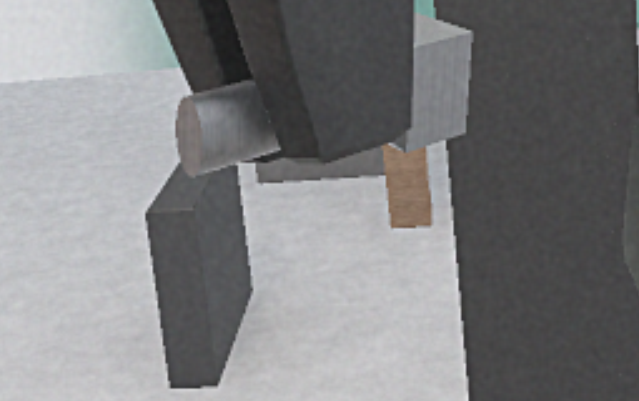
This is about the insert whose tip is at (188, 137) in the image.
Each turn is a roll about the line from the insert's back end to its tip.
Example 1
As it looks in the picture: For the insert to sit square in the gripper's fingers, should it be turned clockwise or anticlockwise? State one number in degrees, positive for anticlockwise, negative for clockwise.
19

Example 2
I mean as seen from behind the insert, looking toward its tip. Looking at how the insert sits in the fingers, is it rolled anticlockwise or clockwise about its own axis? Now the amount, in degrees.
19° anticlockwise

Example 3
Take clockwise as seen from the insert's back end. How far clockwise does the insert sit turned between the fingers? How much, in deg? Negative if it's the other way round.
-19
